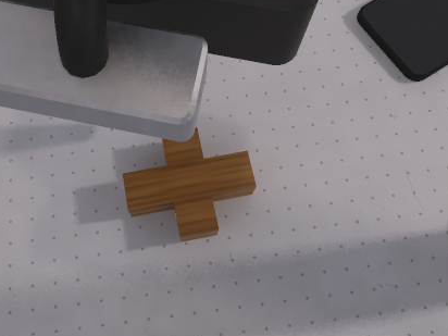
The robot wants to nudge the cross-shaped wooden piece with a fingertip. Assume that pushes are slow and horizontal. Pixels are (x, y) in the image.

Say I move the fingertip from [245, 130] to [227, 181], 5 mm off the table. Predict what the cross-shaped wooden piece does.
It slides, and turns clockwise by about 25° (seen from above).
